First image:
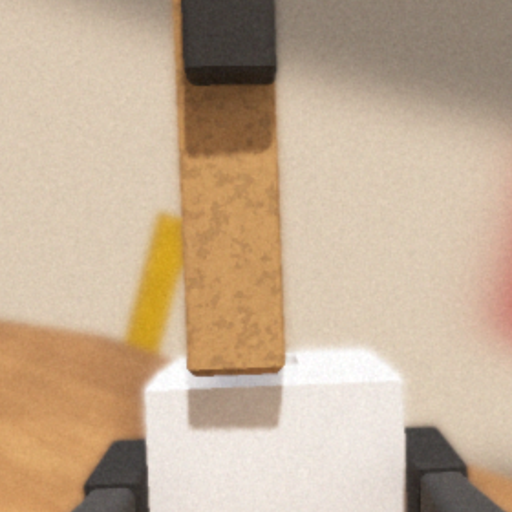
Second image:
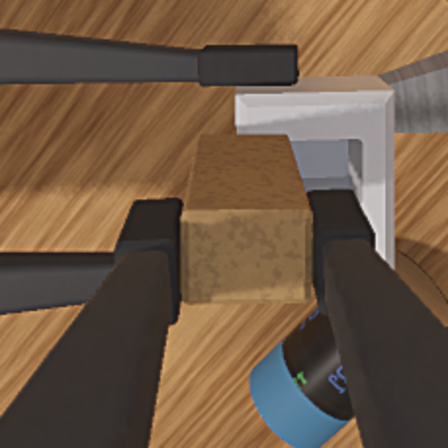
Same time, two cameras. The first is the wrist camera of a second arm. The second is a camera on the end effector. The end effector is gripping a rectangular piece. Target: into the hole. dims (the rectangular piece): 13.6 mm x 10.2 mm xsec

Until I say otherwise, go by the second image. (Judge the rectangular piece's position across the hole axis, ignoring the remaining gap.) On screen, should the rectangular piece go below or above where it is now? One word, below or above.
below
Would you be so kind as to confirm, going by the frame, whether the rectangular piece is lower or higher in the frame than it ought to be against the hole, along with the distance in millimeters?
Higher, 1.5 mm
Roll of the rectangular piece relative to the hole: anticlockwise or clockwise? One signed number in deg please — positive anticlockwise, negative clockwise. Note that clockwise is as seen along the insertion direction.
-2
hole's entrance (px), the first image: [256, 361]
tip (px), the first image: [240, 369]
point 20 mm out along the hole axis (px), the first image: [250, 200]
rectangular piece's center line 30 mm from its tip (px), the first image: [229, 98]
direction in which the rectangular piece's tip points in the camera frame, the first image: [0.03, 1.00, 0.04]
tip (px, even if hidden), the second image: [242, 166]
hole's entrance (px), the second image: [317, 173]
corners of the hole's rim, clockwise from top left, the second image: [271, 141], [362, 138], [363, 205], [272, 209]
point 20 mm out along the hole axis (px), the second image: [332, 211]
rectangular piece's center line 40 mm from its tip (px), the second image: [247, 255]
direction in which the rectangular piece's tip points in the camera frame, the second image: [-0.08, -0.14, 0.99]
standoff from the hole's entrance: 0.2 mm
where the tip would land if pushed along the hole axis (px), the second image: [242, 165]
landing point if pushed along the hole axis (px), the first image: [240, 370]
